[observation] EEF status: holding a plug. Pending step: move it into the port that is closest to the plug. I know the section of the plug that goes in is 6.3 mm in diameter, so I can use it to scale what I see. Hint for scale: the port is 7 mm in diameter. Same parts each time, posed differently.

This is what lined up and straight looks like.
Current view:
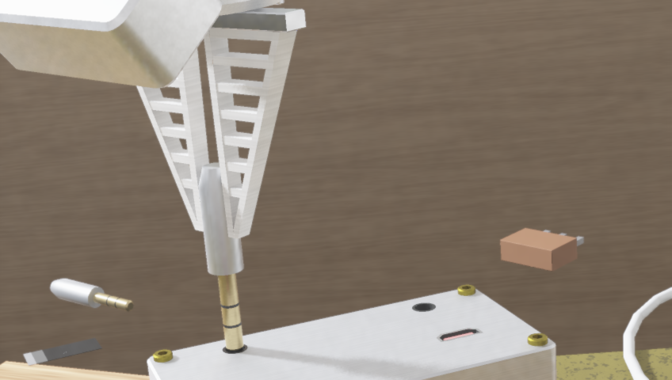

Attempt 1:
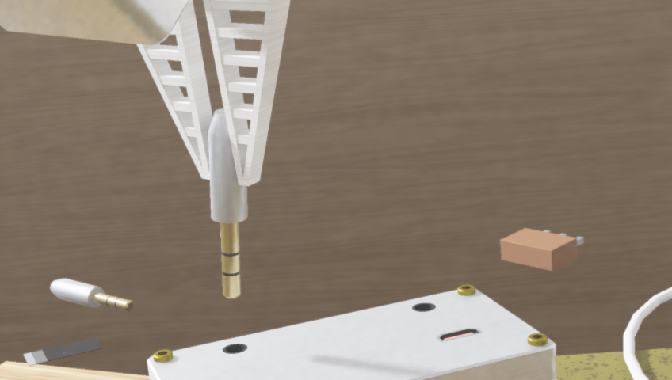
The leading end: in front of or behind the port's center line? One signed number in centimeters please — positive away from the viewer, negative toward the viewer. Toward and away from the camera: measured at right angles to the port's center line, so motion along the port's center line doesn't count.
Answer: 0.1
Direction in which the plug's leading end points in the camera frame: [0.00, 0.94, 0.35]
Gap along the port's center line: 2.0 cm

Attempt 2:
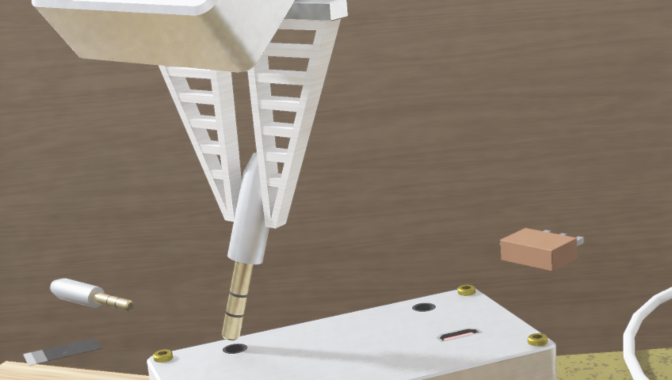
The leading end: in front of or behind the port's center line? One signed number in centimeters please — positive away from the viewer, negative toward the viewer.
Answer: 0.2
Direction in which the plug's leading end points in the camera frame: [-0.20, 0.96, 0.20]
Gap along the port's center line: 0.3 cm

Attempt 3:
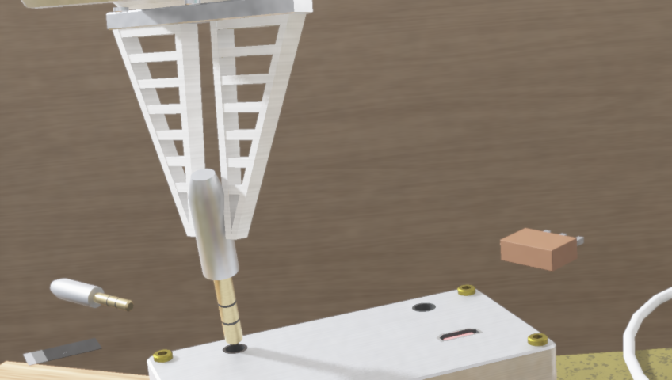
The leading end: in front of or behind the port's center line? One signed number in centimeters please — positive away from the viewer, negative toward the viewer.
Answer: 0.0
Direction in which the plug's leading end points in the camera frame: [0.11, 0.87, 0.48]
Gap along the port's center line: 0.3 cm

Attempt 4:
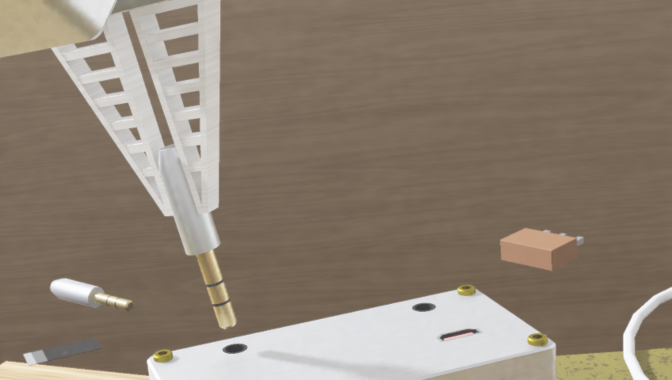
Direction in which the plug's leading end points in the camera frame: [0.28, 0.93, 0.24]
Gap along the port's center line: 0.9 cm

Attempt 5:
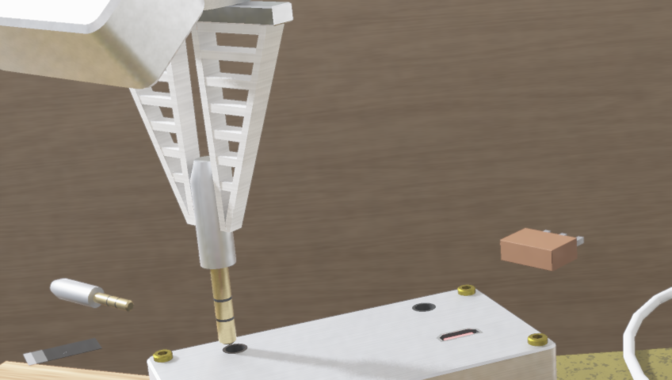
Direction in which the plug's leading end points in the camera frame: [0.09, 0.96, 0.27]
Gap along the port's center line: 0.3 cm

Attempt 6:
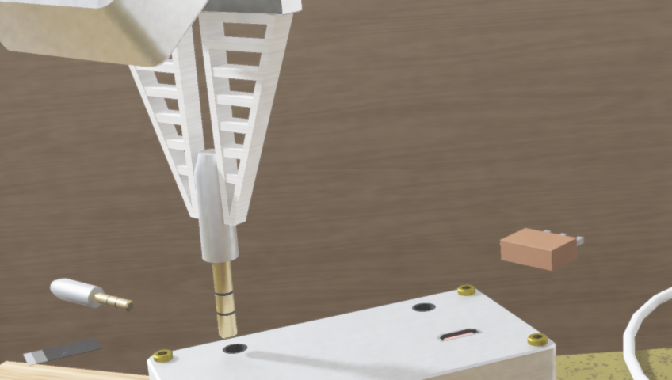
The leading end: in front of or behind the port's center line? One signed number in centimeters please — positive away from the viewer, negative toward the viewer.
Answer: -0.1
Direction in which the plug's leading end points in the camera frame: [0.06, 0.95, 0.29]
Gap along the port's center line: 0.6 cm

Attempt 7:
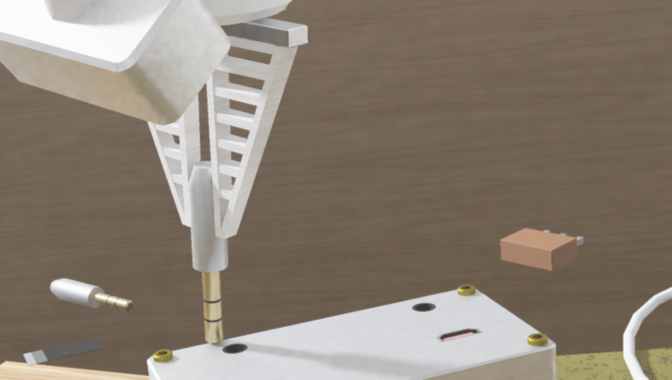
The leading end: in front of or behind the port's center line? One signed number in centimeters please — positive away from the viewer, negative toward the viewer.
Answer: 0.8
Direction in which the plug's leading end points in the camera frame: [0.01, 0.94, 0.34]
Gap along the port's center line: 0.0 cm
